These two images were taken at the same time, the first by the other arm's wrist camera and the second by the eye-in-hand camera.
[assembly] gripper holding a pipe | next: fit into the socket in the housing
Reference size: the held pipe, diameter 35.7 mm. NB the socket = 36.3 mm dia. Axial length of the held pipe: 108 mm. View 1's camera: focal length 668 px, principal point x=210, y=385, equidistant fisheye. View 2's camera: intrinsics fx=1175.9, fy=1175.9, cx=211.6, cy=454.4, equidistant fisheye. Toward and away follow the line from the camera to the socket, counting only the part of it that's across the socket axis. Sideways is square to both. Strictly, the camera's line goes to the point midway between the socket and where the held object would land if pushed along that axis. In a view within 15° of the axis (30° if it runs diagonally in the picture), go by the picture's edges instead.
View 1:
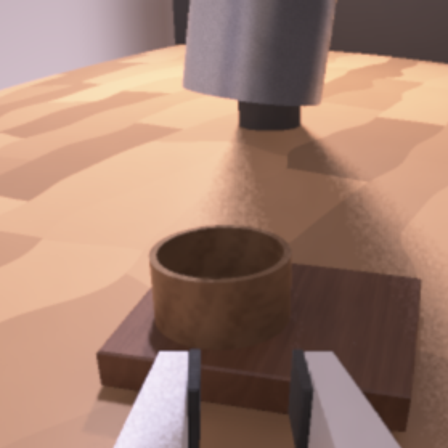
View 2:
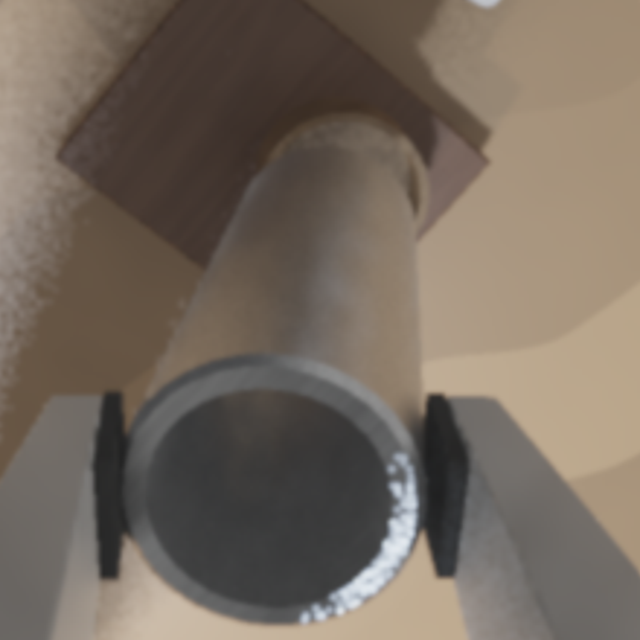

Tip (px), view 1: x=251, y=92
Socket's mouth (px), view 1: x=220, y=251
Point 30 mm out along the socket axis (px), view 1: x=216, y=148
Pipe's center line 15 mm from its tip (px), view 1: x=258, y=36
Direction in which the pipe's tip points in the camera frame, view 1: [-0.10, 0.84, 0.54]
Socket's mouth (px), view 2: x=344, y=196
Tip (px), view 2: x=325, y=234
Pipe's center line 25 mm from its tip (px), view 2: x=317, y=273
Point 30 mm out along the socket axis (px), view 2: x=359, y=234
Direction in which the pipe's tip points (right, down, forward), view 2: [0.15, -0.45, 0.88]
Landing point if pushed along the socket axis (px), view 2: x=308, y=177
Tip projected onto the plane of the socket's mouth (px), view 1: x=254, y=251
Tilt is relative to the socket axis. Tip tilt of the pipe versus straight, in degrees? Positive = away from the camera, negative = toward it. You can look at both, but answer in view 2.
+4°
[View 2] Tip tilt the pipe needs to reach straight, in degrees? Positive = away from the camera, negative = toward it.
-4°
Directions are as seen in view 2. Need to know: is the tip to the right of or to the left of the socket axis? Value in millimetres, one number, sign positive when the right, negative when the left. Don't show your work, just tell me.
-6.4
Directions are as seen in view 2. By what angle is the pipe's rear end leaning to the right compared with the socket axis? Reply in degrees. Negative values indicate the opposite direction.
-8
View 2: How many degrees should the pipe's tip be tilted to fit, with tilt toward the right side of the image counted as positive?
-8°
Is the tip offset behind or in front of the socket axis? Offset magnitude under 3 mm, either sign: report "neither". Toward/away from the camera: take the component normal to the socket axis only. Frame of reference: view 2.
In front
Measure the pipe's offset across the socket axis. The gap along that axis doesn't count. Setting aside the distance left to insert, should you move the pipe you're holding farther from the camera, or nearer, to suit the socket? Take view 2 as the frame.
Farther
